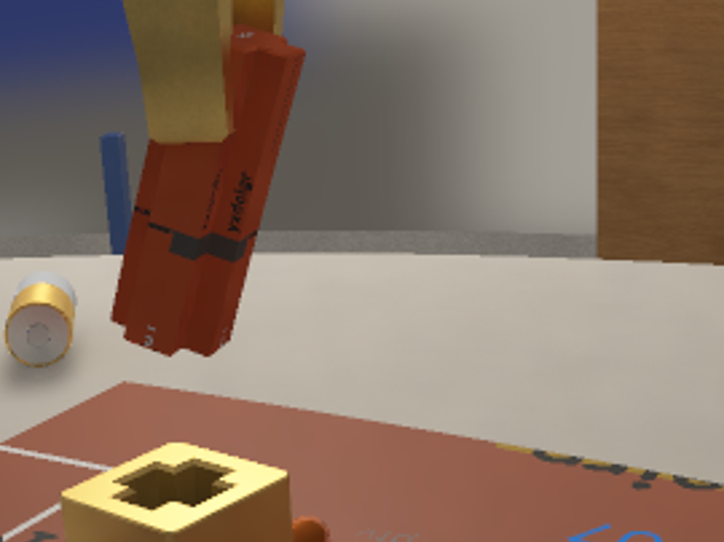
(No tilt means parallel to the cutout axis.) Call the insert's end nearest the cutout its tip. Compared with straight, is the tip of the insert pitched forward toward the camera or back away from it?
The tip is pitched back away from the camera.
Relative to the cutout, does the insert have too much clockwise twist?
No.
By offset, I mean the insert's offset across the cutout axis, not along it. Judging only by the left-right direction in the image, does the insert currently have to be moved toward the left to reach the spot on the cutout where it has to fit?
Yes
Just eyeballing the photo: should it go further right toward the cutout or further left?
It should go further left.
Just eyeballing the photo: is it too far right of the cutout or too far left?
It's too far right.
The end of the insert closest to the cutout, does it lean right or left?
It leans left.
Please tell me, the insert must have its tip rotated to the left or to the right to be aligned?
To the right.
